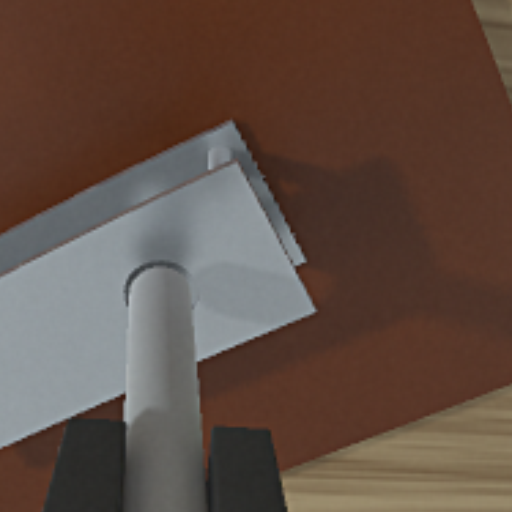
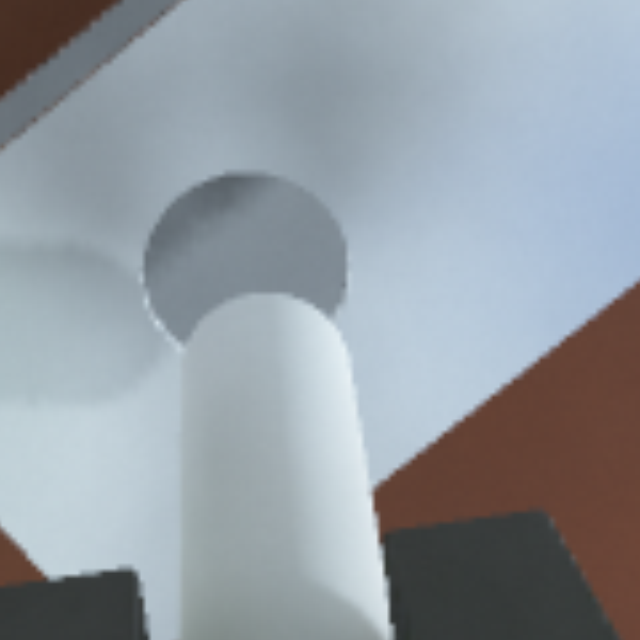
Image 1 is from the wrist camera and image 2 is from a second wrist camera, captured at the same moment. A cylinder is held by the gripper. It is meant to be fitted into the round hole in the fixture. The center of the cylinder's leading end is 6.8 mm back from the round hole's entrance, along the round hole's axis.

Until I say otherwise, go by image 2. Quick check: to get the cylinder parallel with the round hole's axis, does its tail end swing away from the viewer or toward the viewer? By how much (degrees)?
3° toward
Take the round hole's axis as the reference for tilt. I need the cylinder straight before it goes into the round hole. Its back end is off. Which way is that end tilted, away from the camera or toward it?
Away from the camera.
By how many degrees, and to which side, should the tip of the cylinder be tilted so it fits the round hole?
2° to the left
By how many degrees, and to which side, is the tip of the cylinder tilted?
2° to the right
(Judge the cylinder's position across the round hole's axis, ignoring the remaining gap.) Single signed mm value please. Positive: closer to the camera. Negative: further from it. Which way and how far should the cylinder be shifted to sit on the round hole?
4
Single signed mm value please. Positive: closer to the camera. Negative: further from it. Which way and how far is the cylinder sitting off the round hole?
-4
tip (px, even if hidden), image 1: [160, 290]
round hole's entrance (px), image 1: [161, 293]
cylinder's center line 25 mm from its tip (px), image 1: [161, 360]
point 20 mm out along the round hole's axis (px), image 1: [158, 350]
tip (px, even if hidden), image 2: [264, 364]
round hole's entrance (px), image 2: [246, 274]
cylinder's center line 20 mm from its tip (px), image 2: [273, 480]
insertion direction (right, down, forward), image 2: [-0.07, -0.31, 0.95]
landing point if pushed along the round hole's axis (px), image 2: [259, 336]
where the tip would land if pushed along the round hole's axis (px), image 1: [161, 273]
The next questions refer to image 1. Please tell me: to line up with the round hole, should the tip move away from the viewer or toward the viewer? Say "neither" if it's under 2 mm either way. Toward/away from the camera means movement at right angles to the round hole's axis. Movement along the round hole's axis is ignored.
away
